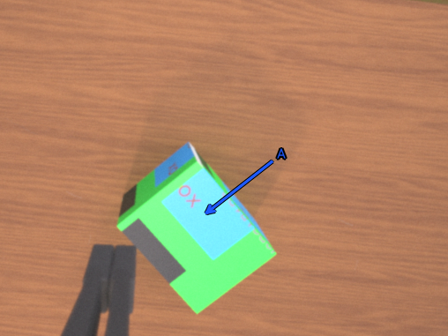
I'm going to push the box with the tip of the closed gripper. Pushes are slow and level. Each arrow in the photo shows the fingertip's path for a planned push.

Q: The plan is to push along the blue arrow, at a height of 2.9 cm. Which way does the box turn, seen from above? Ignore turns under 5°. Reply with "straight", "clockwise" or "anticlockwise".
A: straight
